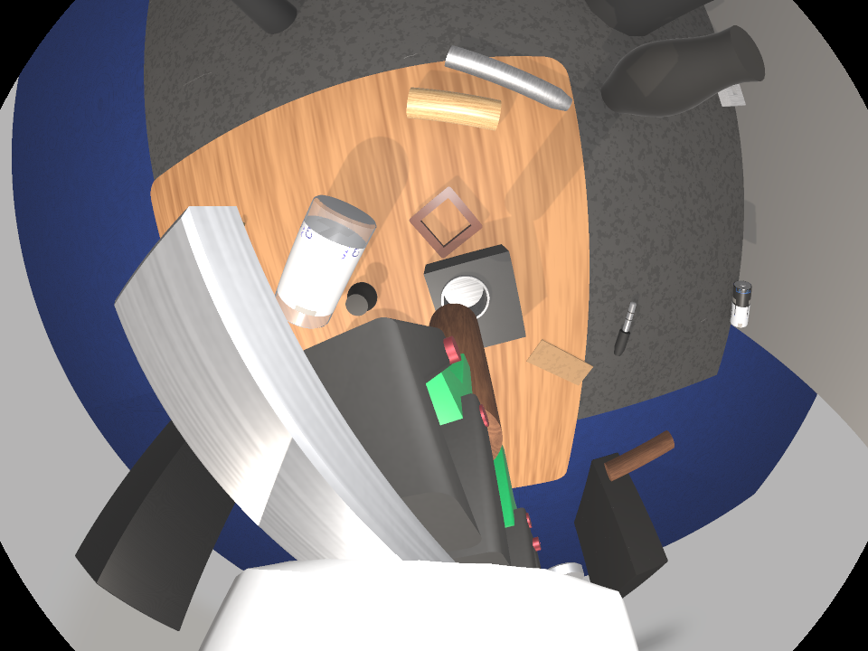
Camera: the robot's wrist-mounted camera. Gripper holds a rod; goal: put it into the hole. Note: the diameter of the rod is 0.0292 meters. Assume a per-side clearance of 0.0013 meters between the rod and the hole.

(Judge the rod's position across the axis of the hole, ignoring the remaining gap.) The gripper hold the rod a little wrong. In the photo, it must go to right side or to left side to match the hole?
Right side
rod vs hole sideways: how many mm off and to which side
9.9 mm, left
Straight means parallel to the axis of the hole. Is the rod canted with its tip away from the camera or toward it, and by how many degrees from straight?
Tip away from the camera, 7.5°
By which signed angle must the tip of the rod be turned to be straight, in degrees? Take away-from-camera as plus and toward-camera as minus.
-7.5°
